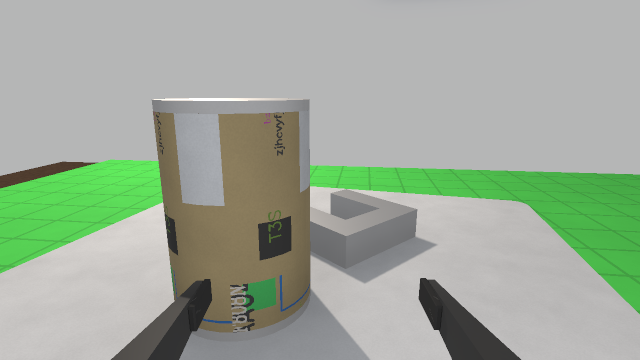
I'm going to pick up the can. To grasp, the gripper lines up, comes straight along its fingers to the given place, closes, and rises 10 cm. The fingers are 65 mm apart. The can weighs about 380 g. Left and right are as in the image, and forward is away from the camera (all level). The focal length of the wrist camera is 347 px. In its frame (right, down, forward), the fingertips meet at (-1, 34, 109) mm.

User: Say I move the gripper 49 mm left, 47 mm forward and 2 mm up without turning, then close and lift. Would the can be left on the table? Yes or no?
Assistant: Yes

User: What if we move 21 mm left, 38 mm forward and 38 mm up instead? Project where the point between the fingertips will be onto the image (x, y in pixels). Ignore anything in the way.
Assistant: (264, 148)

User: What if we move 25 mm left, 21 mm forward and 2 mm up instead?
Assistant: (250, 253)
